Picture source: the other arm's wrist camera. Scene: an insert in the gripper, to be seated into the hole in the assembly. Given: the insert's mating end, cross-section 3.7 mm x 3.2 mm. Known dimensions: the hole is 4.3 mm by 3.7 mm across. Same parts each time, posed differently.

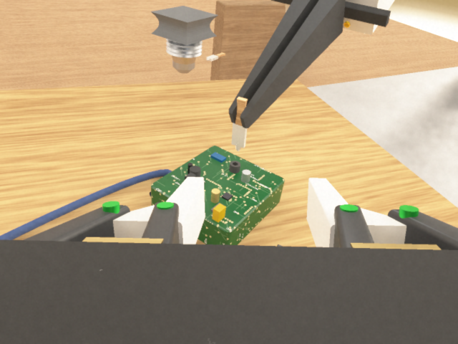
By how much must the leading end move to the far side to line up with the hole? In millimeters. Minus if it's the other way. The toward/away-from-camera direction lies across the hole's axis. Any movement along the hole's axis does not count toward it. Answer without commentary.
-1
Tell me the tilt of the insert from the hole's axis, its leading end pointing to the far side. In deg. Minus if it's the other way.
5
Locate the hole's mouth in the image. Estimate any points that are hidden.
(235, 163)

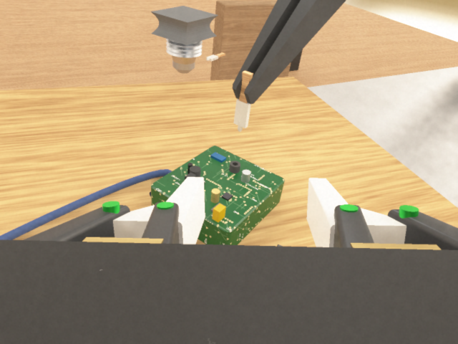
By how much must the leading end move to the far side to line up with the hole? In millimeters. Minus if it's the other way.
0
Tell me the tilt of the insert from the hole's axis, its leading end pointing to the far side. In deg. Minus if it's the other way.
0
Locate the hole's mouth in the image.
(235, 163)

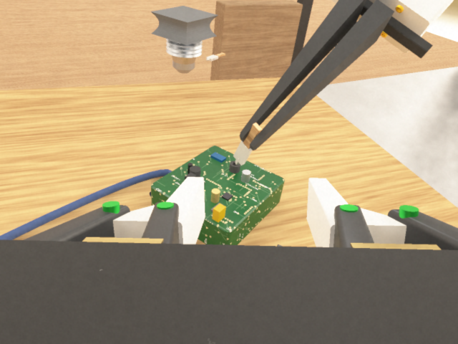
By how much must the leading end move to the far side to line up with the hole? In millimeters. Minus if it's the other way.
0
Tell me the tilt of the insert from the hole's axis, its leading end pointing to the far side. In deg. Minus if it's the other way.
17
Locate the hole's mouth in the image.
(235, 163)

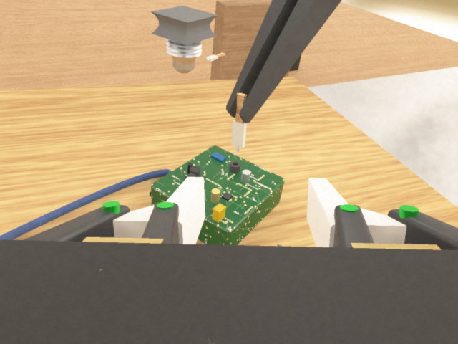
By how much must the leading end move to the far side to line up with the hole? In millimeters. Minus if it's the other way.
1
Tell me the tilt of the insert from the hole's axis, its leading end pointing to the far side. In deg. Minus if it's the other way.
-8
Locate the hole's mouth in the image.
(235, 163)

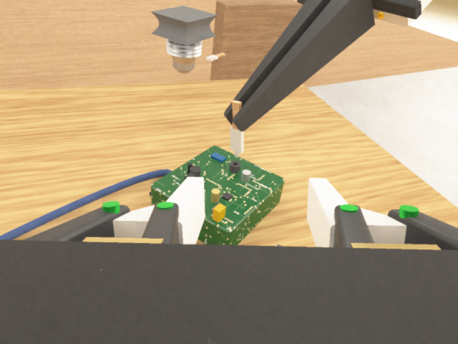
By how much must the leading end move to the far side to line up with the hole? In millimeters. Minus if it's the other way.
-1
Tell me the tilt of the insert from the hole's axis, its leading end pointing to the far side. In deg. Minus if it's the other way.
-5
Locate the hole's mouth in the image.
(235, 163)

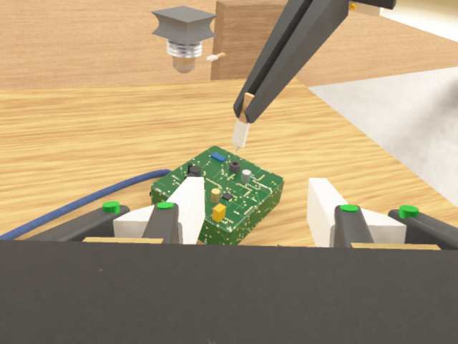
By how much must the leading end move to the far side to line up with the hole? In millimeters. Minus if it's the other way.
1
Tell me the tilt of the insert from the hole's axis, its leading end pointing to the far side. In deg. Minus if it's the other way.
-7
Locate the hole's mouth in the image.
(235, 163)

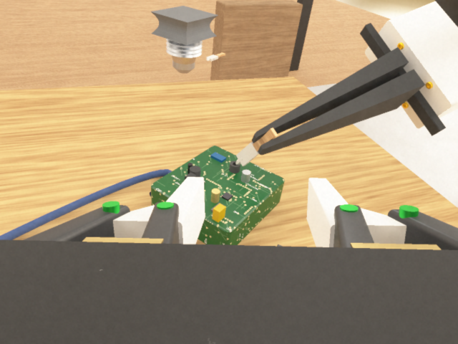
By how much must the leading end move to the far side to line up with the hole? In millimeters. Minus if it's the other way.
1
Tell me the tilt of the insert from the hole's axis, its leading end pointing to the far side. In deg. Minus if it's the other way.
13
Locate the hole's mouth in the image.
(235, 163)
